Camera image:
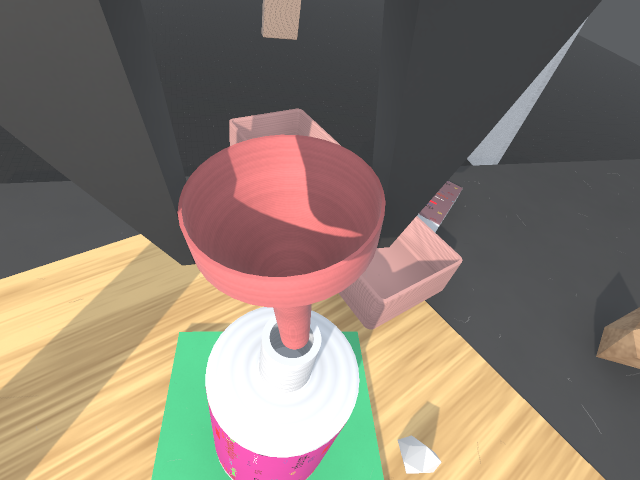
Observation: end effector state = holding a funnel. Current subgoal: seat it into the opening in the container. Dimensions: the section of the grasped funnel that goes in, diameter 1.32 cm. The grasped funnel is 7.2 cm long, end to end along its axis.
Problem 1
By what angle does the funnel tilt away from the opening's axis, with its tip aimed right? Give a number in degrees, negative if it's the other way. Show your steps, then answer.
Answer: Tip at (295,335)
50 mm back along its center line: (288,254)
If it were straight, that would be at (315,245)
The difference has a component of 24.5 px left
At about 3.72 px/mm, that's 24.5 / 3.72 = 6.6 mm
Its back end leans asin(6.6 / 50) = 8° that way, so its tip points right
So: 8

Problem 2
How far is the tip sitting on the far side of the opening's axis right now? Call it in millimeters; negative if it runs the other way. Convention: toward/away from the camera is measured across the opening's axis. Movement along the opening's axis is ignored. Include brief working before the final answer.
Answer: Tip at (295,335), opening at (291,337)
Gap along the axis ≈ 3.0 mm
Pushed straight in, it lands at (294,339)
Its miss has a component of 1.9 px closer to the camera
Scale that way ≈ 2.41 px/mm
Offset = 1.9 / 2.41 = 0.8 mm
So: -0.8

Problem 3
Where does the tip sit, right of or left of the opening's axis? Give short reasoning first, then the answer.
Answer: Tip at (295,335), opening at (291,337)
Gap along the axis ≈ 3.0 mm
Pushed straight in, it lands at (294,339)
Its miss has a component of 2.8 px right
Scale that way ≈ 2.65 px/mm
Offset = 2.8 / 2.65 = 1.1 mm
So: Right

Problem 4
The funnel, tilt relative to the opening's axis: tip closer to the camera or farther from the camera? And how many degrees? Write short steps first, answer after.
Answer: Tip at (295,335)
50 mm back along its center line: (288,254)
If it were straight, that would be at (315,245)
The difference has a component of 13.1 px closer to the camera
At about 2.75 px/mm, that's 13.1 / 2.75 = 4.8 mm
Its back end leans asin(4.8 / 50) = 6° that way, so its tip points farther from the camera
So: Farther, 6°

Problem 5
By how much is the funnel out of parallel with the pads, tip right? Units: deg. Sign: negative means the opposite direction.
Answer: 0
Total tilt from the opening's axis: 9°
